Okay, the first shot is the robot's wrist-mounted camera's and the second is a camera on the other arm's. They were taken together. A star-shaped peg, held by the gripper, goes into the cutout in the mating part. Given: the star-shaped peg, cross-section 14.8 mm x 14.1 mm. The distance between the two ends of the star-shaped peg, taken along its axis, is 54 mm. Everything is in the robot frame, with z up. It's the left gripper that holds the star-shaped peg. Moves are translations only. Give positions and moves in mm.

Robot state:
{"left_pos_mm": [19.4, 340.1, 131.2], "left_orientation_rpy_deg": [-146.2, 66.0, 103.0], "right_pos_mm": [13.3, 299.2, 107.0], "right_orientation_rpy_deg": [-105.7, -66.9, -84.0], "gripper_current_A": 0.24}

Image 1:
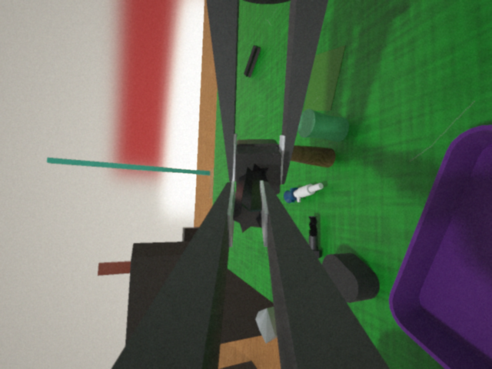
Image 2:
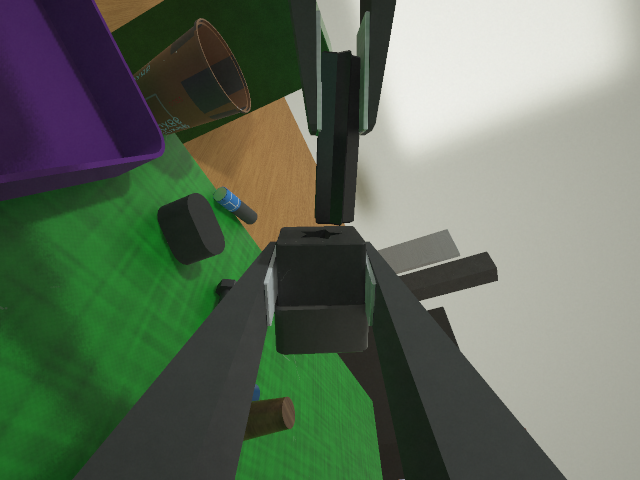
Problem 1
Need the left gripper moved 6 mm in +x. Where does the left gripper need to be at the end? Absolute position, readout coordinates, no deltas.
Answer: [25.4, 340.1, 131.2]
